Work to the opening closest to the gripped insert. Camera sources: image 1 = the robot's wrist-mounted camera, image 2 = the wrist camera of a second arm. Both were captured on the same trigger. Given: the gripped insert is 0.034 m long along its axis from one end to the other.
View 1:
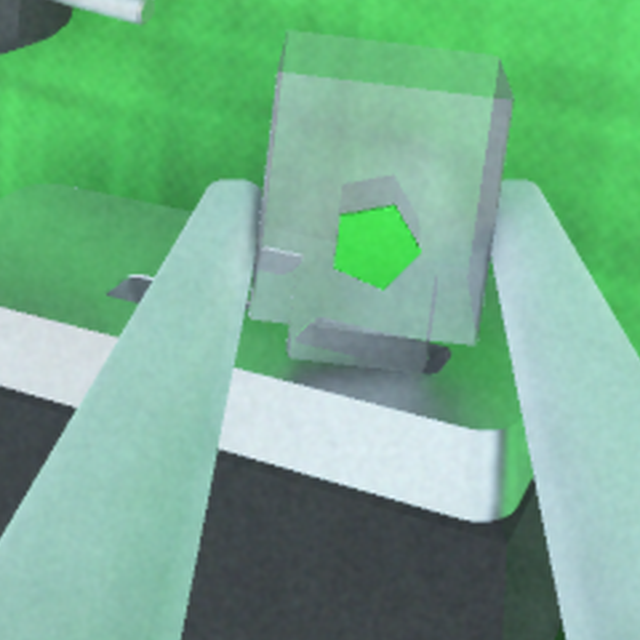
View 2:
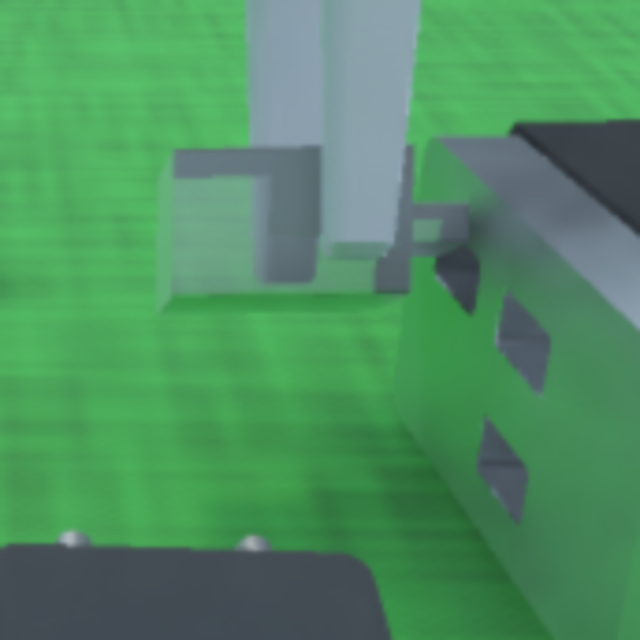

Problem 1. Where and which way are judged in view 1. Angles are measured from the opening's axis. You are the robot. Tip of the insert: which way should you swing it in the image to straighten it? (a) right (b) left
a
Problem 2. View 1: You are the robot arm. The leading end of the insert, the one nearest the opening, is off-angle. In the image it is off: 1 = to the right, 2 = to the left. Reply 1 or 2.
2
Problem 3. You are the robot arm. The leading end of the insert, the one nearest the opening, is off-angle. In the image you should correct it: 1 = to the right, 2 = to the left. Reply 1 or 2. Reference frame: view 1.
1
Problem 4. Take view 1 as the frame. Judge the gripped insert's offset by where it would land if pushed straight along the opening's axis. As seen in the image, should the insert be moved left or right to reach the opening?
Right
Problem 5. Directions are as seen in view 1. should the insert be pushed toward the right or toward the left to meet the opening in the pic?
toward the right
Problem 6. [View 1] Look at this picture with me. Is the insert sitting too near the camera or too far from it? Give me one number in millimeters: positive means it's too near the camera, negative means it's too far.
+4.3 mm
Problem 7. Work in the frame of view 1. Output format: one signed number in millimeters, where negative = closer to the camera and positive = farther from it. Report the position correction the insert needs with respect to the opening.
4.3
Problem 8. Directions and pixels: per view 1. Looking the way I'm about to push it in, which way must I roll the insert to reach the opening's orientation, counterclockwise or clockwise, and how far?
Clockwise, 23°.
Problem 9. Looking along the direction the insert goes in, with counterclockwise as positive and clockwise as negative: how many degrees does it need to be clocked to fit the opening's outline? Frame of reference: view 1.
-23°
